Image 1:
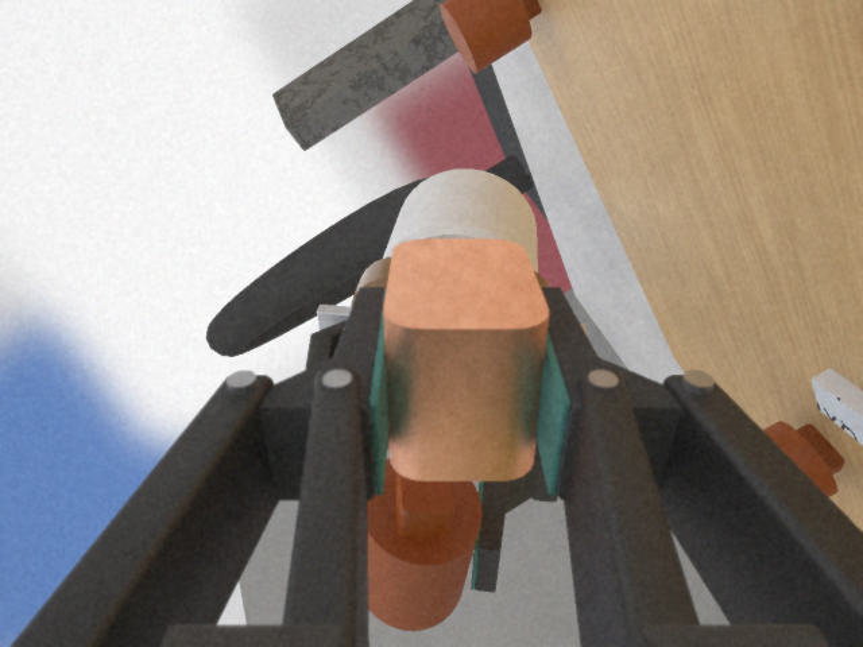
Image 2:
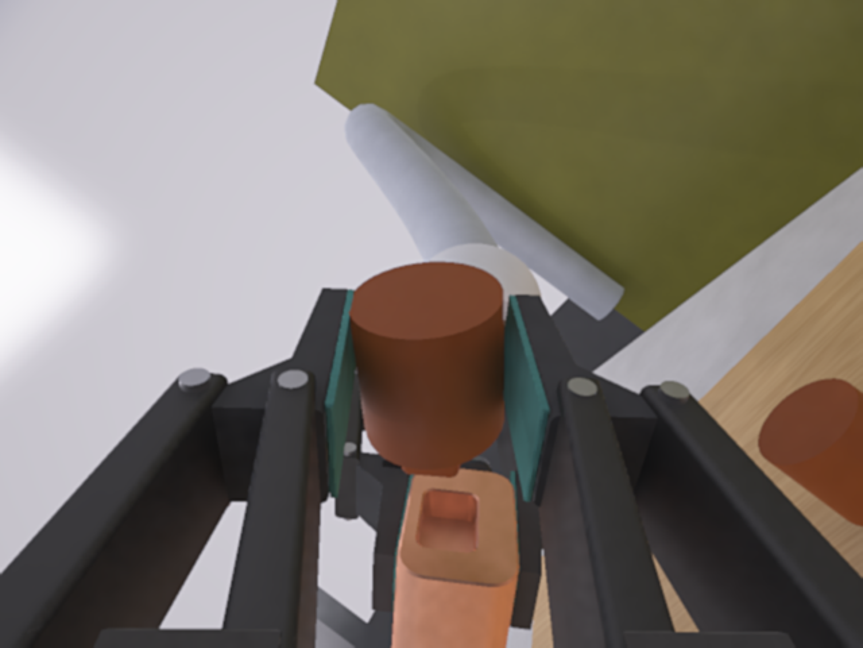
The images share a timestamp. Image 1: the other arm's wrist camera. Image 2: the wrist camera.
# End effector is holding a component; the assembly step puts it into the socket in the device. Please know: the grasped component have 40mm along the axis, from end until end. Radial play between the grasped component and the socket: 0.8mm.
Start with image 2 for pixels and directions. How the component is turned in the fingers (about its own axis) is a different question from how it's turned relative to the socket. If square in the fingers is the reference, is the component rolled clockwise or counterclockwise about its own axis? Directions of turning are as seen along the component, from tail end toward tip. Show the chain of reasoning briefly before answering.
Across its tip, its midline runs from (411, 445) to (463, 449)
Square in the fingers, that would run from (410, 448) to (463, 445)
So it's rolled about 12° clockwise
=> clockwise

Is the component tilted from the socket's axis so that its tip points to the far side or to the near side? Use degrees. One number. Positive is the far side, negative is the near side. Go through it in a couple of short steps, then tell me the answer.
If it were straight, the component would be seen about 56° from end-on
It's seen about 49° from end-on
Its tail end leans 56 - 49 = 7° to the near side, so its tip points to the far side
=> 7

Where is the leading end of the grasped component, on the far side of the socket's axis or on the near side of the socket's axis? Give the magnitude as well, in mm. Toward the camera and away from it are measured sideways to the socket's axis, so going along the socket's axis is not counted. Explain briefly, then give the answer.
Tip at (437, 447), socket at (448, 518)
Gap along the axis ≈ 24.4 mm
Pushed straight in, it lands at (430, 528)
Its miss has a component of 12.6 px to the near side
Scale that way ≈ 2.67 px/mm
Offset = 12.6 / 2.67 = 4.7 mm
=> near side, 4.7 mm

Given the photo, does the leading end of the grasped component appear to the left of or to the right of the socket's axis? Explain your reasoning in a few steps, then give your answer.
Tip at (437, 447), socket at (448, 518)
Gap along the axis ≈ 24.4 mm
Pushed straight in, it lands at (430, 528)
Its miss has a component of 17.7 px left
Scale that way ≈ 3.91 px/mm
Offset = 17.7 / 3.91 = 4.5 mm
=> left

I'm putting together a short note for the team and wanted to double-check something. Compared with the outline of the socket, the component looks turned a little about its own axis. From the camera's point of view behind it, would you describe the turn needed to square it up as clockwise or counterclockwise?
Counterclockwise

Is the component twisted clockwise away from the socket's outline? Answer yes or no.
Yes

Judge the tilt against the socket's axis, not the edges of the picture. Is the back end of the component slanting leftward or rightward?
It slants leftward.

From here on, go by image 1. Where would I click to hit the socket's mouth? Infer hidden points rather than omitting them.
(444, 412)

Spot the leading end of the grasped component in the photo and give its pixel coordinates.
(425, 479)

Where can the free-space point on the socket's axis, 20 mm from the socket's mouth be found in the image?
(443, 479)

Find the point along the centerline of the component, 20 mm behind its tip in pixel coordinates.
(417, 527)

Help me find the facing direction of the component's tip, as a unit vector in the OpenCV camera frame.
[0.12, -0.81, -0.58]

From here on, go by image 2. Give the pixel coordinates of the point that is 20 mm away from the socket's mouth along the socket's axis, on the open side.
(455, 453)

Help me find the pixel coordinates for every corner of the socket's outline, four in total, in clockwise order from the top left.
(425, 488), (477, 494), (476, 552), (415, 545)

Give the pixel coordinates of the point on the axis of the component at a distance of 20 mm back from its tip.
(431, 377)

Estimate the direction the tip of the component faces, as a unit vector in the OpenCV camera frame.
[0.06, 0.87, 0.48]

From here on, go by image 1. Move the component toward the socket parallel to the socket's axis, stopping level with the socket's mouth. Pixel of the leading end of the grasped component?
(425, 400)

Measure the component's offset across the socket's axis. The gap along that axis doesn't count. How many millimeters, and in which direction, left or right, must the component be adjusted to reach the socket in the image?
4.5 mm, right

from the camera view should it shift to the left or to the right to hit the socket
to the right

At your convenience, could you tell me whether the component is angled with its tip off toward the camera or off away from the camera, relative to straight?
Toward

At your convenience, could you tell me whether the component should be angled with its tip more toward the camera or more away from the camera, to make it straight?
Away
